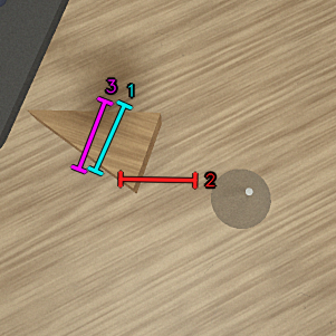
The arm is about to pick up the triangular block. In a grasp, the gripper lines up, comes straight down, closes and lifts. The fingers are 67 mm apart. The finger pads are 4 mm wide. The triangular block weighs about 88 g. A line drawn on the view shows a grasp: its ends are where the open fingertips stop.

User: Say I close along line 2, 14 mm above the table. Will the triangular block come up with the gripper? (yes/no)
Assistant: no
